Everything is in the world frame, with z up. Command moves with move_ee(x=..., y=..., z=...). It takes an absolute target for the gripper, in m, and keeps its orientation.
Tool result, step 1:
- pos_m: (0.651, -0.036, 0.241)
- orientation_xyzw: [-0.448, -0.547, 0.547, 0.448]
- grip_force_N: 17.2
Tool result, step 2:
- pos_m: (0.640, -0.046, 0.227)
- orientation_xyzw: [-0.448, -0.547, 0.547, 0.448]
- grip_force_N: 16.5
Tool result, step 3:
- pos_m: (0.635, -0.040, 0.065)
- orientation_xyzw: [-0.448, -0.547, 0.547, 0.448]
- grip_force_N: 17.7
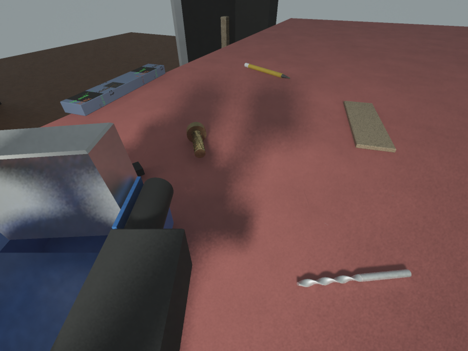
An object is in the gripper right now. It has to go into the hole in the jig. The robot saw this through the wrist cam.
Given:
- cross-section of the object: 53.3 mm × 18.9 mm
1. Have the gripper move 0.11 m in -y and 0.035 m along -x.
move_ee(x=0.600, y=-0.150, z=0.065)
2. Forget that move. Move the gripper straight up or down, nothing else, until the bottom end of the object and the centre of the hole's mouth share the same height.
move_ee(x=0.635, y=-0.040, z=0.054)
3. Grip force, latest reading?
17.7 N
